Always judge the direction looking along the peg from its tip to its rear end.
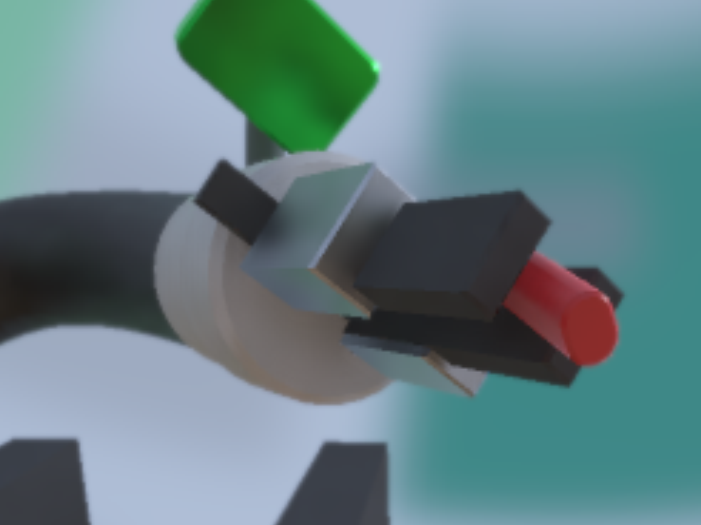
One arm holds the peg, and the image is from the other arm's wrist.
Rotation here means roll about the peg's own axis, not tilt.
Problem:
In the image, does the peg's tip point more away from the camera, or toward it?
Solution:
Toward
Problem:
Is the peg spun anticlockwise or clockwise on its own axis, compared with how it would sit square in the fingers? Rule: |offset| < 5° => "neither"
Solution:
Clockwise
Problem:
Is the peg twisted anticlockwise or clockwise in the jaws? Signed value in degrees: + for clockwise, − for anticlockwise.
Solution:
+26
